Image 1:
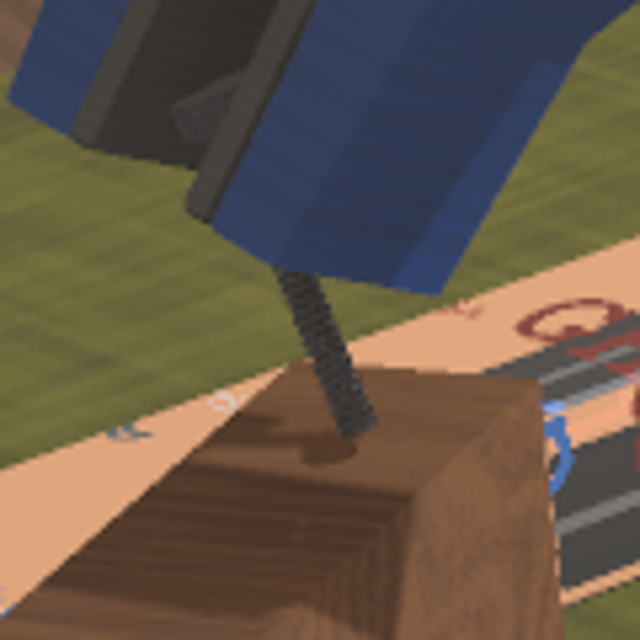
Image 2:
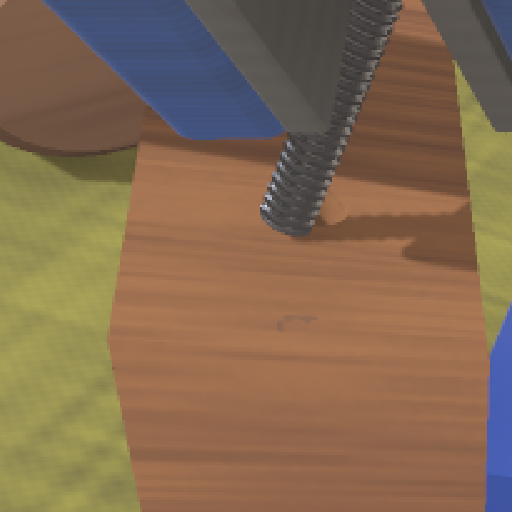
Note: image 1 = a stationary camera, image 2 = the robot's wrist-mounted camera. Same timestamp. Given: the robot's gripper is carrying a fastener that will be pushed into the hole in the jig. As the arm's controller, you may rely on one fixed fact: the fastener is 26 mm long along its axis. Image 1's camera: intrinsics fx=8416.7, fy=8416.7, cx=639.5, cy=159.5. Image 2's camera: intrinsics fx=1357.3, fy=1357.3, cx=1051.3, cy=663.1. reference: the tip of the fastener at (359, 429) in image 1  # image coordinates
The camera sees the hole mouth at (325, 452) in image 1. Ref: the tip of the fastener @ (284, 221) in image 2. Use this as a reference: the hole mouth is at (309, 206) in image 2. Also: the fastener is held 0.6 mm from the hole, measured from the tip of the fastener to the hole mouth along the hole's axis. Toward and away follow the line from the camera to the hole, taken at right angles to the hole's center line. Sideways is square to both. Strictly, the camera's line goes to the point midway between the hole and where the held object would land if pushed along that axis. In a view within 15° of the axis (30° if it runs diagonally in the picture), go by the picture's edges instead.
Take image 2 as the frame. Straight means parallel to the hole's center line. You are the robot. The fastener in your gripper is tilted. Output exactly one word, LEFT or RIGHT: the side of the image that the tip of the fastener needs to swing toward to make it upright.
RIGHT

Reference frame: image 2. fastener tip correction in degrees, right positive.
19

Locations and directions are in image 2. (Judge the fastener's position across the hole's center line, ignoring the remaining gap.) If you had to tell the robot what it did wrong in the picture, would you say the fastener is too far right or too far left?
I'd say it's too far left.

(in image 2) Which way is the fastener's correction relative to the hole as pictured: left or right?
Right

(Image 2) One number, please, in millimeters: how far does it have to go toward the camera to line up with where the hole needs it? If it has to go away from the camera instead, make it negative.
-3.0 mm

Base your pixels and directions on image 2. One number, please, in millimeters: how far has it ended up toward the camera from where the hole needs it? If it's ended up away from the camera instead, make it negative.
+3.0 mm

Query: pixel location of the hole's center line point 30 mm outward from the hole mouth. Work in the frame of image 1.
(281, 41)

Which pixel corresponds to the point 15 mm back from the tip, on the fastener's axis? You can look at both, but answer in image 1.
(277, 229)

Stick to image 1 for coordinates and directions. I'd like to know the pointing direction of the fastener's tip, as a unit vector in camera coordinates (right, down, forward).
[0.37, 0.92, 0.16]

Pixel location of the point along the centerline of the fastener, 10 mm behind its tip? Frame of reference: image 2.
(338, 84)

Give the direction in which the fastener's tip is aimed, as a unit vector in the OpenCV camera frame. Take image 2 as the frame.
[-0.60, 0.62, 0.51]

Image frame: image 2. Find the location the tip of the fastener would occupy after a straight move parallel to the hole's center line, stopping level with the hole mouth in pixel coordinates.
(285, 230)

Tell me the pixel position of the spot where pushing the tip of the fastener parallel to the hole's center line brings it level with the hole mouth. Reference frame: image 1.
(360, 437)
